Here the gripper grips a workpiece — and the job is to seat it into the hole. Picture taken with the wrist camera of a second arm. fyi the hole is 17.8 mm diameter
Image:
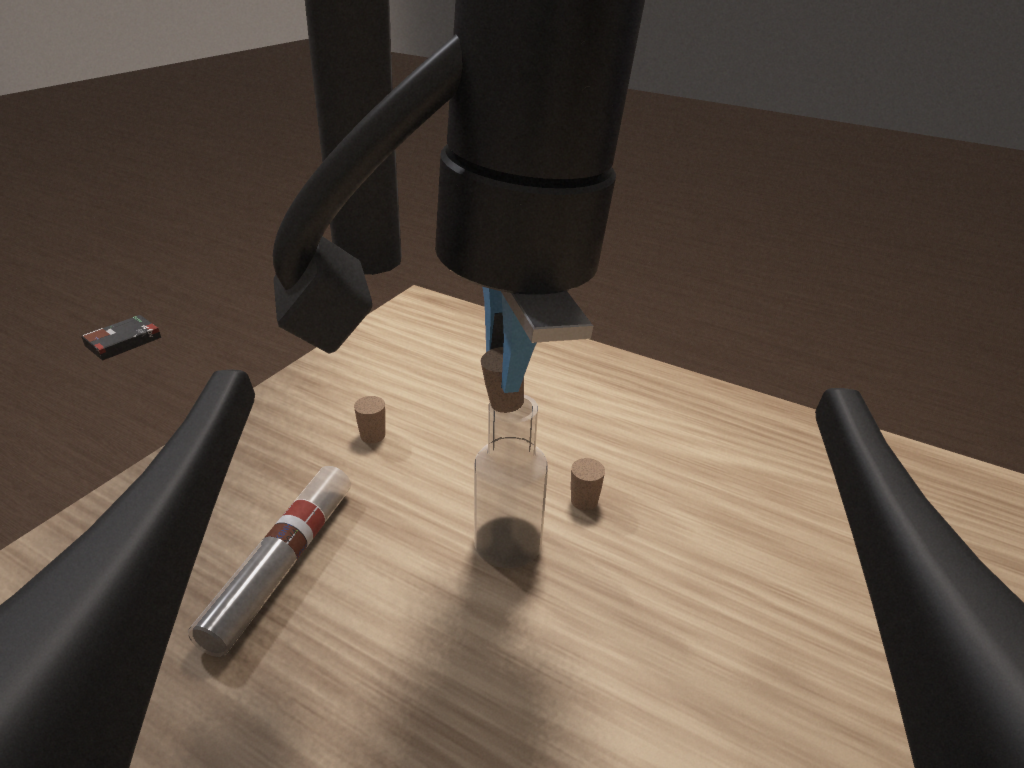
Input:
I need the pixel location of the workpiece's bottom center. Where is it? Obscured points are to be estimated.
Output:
[507, 401]
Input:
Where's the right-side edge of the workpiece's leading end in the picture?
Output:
[523, 400]
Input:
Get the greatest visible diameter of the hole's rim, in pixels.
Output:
39
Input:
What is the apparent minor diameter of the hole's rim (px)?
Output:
24
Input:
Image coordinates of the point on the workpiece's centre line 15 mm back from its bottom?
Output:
[503, 375]
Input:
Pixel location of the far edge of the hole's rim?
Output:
[513, 395]
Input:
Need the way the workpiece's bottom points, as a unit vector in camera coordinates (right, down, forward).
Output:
[0.09, 0.79, 0.60]
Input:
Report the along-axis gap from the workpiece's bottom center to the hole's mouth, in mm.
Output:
3
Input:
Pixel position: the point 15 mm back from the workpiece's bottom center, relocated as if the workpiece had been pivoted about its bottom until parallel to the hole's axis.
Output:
[508, 374]
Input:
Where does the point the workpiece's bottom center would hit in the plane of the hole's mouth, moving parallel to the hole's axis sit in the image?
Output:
[506, 408]
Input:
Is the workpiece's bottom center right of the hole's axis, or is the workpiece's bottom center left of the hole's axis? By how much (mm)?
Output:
3 mm left
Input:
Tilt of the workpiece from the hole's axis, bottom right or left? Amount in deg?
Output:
7° right
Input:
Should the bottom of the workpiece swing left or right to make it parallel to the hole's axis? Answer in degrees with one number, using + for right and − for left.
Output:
-7
